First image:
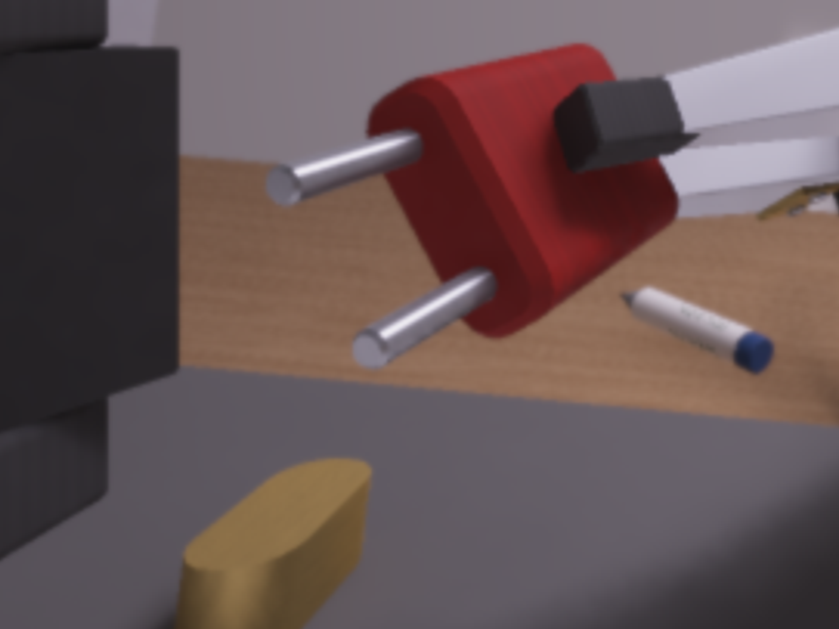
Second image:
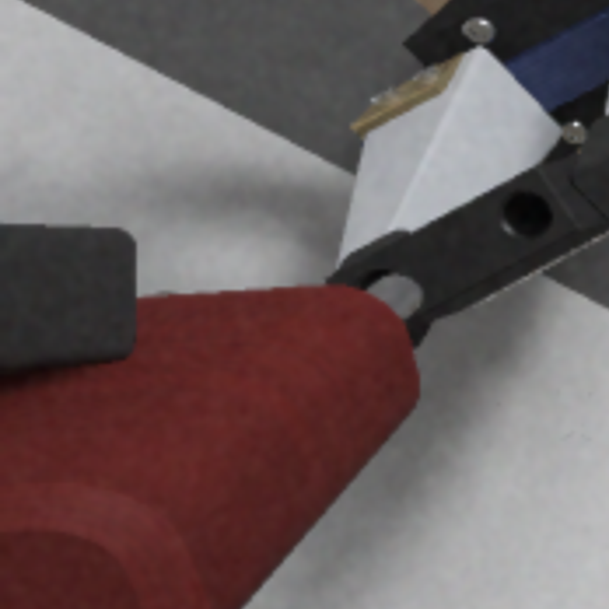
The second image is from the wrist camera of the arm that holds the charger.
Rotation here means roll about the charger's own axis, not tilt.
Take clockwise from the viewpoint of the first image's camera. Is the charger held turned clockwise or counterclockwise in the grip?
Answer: clockwise
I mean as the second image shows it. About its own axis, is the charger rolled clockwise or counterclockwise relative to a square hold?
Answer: counterclockwise
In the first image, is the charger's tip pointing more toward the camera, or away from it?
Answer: toward
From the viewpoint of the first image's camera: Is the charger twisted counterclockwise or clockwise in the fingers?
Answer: clockwise
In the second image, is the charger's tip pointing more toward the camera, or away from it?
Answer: away
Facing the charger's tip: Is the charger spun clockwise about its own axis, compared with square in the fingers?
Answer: yes
